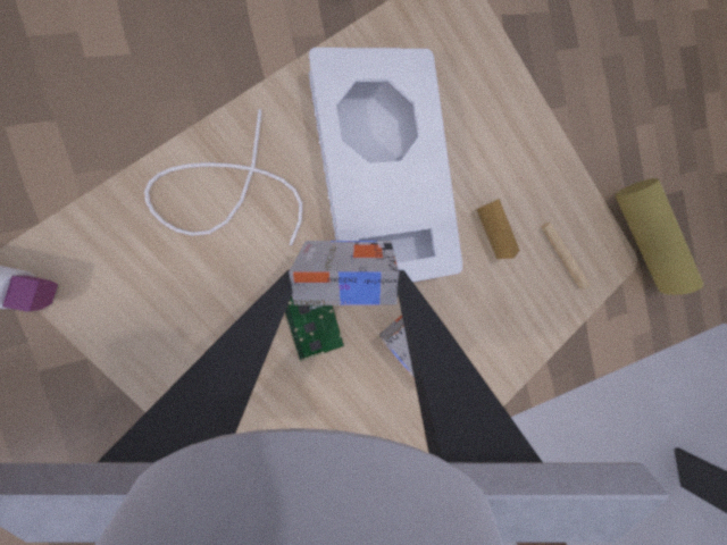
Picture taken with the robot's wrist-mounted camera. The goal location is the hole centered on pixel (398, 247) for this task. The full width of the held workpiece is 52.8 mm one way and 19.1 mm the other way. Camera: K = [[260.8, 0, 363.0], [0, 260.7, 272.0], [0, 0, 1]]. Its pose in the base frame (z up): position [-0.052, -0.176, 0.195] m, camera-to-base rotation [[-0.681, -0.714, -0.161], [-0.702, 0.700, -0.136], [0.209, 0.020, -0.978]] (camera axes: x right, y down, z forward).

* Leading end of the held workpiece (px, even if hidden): (348, 254)
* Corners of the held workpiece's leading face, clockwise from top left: (306, 241), (390, 241), (389, 267), (309, 267)
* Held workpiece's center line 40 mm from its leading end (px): (344, 288)
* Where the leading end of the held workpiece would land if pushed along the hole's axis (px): (346, 255)
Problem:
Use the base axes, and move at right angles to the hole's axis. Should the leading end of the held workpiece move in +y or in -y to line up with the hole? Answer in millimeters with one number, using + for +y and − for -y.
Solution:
-30.5
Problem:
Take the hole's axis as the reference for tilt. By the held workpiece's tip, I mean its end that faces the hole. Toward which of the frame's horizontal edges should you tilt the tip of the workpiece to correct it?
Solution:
Toward the bottom edge
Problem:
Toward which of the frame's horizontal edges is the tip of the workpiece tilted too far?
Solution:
Toward the top edge
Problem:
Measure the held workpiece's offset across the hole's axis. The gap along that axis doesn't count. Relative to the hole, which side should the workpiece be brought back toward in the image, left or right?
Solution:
Right
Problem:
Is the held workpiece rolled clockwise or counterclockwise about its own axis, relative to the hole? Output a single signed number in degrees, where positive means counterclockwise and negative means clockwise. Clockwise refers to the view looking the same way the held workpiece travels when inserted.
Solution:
-6
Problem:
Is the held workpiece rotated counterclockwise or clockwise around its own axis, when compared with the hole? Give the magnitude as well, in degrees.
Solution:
Clockwise, 6°
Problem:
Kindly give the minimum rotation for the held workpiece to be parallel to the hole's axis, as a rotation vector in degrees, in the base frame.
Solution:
[27, 12, 0]
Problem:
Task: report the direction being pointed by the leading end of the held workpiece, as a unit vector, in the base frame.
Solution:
[0.20, -0.46, -0.87]
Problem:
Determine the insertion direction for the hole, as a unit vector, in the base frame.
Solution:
[0.00, 0.00, -1.00]
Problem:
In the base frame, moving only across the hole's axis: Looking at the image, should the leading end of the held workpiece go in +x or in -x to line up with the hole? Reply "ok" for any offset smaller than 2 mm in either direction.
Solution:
-x
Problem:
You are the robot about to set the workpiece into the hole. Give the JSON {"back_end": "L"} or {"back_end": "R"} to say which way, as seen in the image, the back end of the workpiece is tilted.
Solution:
{"back_end": "L"}
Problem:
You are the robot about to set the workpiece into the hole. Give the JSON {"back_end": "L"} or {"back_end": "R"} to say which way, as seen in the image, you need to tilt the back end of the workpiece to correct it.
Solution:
{"back_end": "R"}
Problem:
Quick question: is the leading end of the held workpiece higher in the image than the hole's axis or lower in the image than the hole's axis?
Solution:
Lower
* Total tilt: 30°
